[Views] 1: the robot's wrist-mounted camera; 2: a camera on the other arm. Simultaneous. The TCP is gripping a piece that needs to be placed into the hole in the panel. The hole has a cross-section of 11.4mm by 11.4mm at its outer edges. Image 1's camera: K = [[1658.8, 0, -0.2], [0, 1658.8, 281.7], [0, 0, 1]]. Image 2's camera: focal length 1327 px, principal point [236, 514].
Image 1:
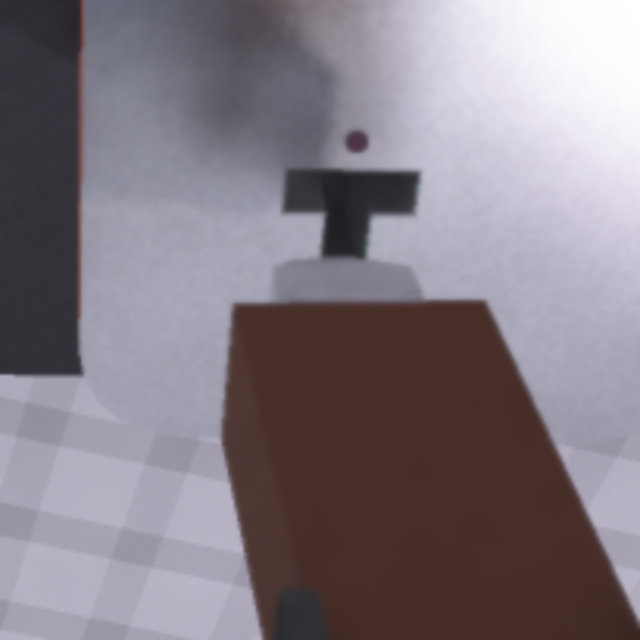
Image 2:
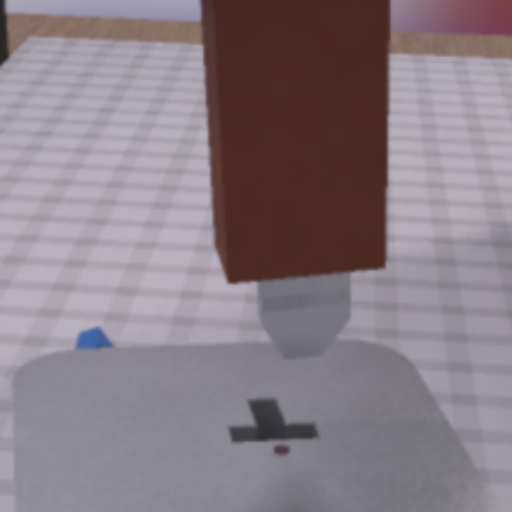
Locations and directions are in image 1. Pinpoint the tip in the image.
[320, 282]
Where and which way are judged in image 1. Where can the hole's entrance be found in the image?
[346, 227]
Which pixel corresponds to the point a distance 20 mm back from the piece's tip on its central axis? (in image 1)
[369, 429]
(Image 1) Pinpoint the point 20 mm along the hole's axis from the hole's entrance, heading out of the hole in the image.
[376, 359]
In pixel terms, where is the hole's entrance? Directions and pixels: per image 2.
[269, 418]
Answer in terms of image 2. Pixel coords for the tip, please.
[300, 349]
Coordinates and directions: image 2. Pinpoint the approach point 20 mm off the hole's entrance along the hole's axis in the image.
[276, 275]
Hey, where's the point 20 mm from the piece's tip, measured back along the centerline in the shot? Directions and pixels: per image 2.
[296, 198]
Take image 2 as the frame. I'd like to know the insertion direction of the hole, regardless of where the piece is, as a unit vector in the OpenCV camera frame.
[-0.03, 0.85, 0.53]
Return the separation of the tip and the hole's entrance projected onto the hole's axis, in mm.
10.1
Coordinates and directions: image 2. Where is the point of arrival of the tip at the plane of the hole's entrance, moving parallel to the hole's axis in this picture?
[296, 420]
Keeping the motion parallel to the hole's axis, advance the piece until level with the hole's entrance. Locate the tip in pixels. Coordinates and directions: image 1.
[309, 219]
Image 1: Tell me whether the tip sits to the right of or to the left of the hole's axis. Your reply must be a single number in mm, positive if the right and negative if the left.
-3.1
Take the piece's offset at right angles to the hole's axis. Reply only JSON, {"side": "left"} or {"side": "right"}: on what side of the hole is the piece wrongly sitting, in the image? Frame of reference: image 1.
{"side": "left"}
